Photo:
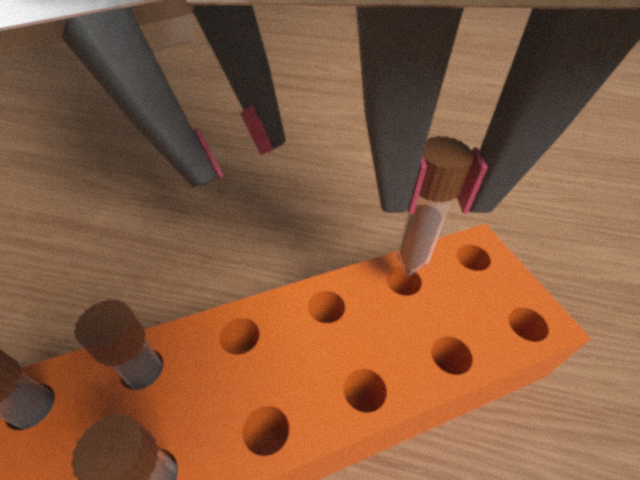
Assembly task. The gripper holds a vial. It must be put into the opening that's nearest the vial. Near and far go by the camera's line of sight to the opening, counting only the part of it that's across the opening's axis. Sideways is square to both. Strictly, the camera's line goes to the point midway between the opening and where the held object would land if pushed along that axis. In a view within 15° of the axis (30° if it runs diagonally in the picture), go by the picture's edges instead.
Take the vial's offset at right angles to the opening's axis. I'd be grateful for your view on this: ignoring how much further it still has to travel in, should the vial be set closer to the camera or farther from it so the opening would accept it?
farther
